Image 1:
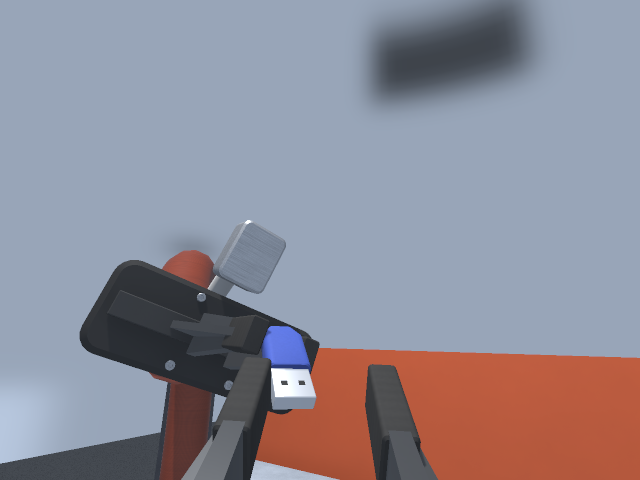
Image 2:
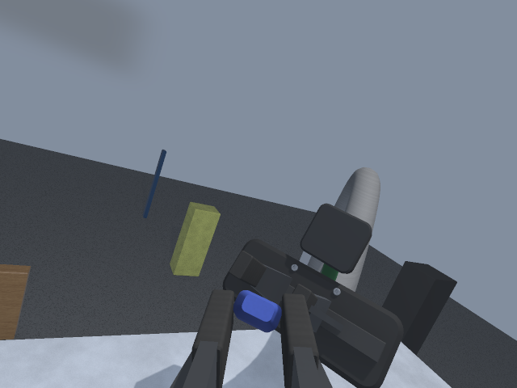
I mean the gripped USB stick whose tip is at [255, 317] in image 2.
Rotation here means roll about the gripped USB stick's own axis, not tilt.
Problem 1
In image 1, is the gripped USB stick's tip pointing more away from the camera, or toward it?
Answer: Toward
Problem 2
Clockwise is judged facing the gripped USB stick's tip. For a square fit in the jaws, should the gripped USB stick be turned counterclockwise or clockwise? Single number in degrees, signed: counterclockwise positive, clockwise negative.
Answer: -21
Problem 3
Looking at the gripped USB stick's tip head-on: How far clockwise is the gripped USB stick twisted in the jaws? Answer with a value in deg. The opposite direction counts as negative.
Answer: -21
